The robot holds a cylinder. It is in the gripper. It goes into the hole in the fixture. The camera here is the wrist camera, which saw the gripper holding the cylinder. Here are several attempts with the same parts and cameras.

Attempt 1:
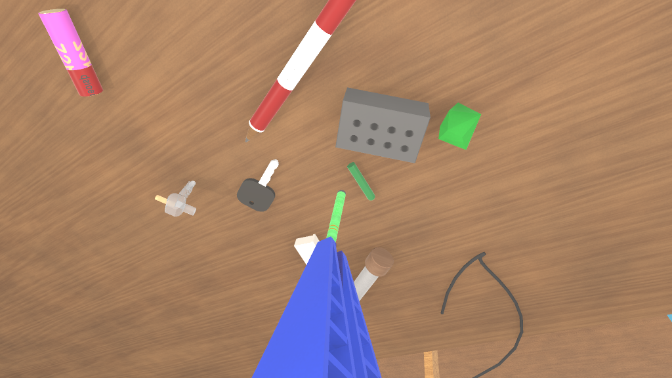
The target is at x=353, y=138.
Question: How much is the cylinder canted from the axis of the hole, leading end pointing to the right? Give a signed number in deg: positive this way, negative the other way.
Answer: 0
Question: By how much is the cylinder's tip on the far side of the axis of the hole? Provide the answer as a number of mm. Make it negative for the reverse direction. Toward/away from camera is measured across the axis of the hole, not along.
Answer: 0
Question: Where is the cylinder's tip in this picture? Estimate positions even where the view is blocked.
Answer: x=341, y=193

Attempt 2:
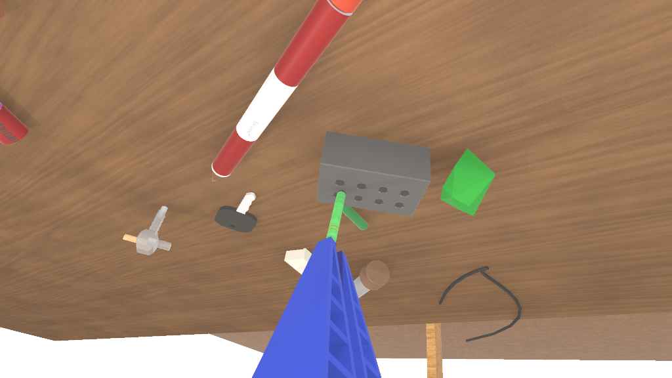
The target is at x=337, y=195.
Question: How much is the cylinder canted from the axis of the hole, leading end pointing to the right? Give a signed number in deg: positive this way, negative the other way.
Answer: 3
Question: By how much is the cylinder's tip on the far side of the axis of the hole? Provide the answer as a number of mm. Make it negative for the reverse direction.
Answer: -5
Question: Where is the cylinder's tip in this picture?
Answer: x=341, y=193

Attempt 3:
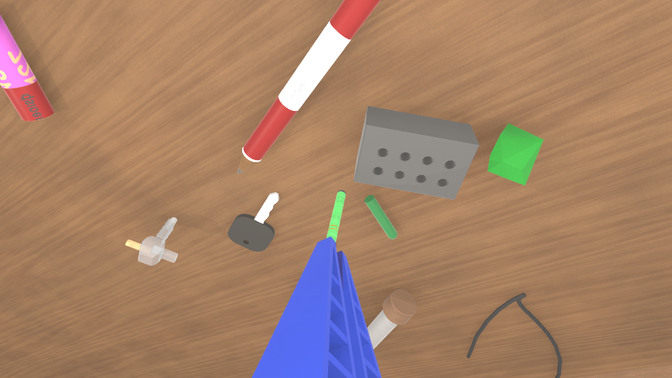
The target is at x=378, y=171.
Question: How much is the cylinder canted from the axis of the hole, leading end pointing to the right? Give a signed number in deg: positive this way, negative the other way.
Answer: 2
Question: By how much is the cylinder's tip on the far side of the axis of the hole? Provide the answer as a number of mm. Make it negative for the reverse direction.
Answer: 11
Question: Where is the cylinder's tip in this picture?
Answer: x=341, y=193

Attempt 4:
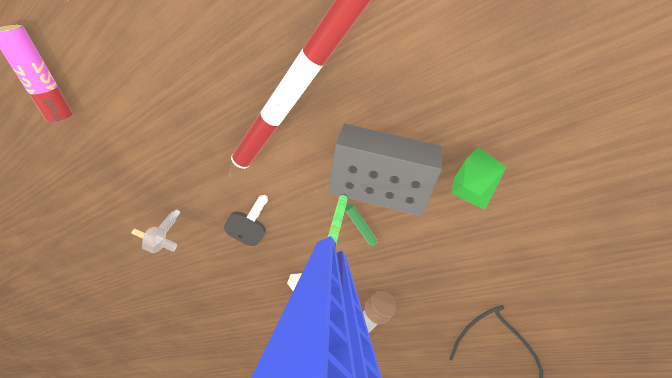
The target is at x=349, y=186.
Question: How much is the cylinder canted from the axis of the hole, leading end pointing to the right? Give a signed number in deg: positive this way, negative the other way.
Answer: -1
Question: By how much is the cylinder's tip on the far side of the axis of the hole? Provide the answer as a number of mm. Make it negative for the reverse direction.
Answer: 0
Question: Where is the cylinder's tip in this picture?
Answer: x=343, y=197
